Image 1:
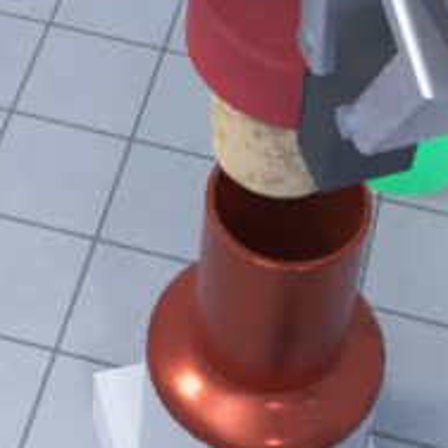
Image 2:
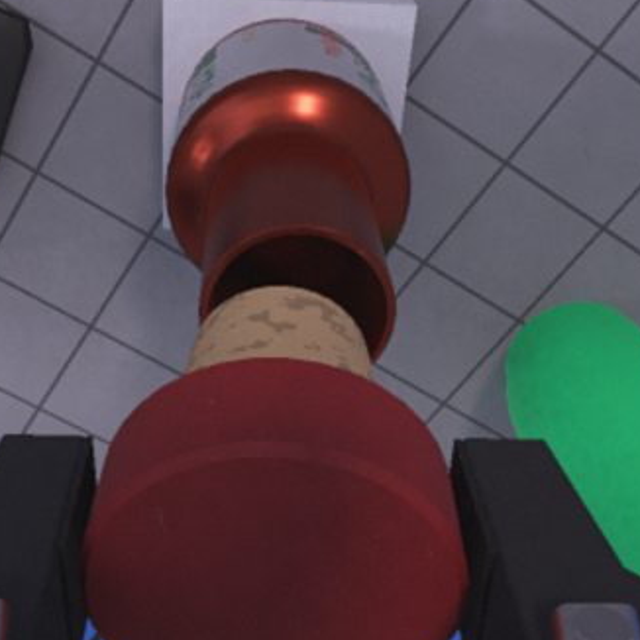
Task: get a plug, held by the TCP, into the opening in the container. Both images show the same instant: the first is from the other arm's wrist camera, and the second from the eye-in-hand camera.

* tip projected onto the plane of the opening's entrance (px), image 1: (267, 220)
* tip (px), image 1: (278, 141)
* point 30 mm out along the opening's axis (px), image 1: (305, 95)
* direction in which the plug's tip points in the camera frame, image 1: [-0.09, 0.70, 0.71]
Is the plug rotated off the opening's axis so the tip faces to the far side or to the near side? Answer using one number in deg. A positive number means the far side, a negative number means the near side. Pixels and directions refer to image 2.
-2
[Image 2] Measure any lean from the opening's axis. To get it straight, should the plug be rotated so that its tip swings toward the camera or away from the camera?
Away from the camera
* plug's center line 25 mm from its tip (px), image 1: (298, 50)
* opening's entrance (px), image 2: (297, 316)
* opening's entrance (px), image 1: (289, 198)
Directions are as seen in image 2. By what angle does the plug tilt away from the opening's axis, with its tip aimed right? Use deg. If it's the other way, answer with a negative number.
+3
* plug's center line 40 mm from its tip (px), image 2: (271, 579)
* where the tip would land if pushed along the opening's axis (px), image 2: (275, 284)
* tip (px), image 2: (279, 363)
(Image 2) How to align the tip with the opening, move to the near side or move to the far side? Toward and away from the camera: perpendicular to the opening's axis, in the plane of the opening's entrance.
far side
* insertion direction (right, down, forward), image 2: [0.02, -0.52, 0.85]
